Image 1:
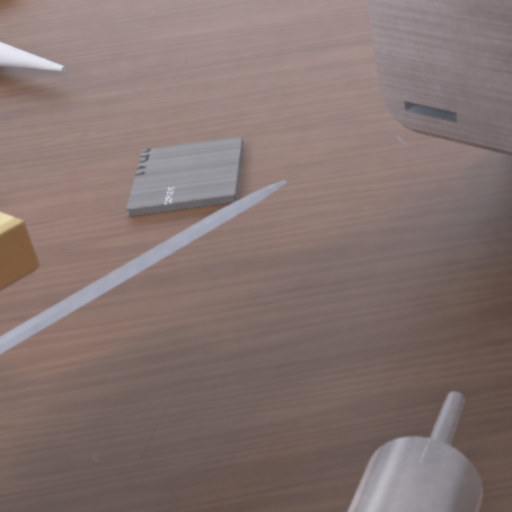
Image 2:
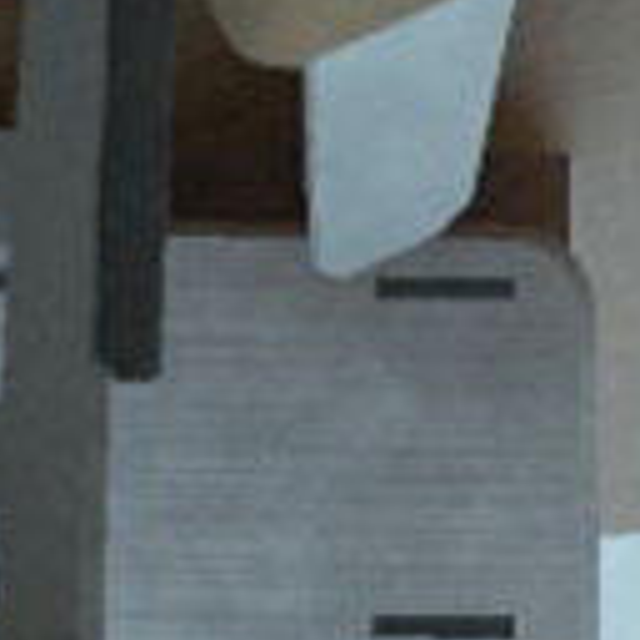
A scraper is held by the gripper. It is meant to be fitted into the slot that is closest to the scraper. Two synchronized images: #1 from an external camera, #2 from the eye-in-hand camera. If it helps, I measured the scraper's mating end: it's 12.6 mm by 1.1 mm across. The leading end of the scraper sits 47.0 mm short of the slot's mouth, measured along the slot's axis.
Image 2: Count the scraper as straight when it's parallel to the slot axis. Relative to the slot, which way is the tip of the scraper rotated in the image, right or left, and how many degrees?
Left, 2.3 degrees
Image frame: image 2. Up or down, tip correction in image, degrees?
Up 1.9°
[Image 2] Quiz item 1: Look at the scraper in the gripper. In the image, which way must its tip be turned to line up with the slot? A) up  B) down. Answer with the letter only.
A
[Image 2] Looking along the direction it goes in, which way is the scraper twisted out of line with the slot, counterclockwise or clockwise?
It's twisted 26.2° counterclockwise out of line.
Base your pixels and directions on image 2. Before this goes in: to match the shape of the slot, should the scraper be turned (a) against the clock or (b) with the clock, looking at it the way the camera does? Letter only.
b
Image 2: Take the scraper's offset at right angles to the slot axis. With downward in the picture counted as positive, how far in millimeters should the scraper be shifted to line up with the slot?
-5.8 mm
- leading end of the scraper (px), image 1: (273,185)
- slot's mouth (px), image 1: (430,111)
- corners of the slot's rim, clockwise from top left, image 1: (404,100), (456,112), (457,122), (405,110)
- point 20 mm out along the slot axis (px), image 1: (363,150)
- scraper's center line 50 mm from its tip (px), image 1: (30,327)
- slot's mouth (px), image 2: (444,288)
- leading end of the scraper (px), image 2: (388,252)
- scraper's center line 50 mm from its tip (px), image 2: (407,55)
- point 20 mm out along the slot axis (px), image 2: (444,248)
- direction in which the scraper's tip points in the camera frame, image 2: [-0.06, 0.37, 0.93]
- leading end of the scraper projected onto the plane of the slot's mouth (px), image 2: (397,346)
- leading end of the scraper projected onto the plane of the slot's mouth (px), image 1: (444,88)
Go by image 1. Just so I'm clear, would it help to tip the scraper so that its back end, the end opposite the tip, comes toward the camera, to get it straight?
Yes
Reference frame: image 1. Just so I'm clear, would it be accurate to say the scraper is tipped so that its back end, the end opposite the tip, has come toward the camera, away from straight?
No
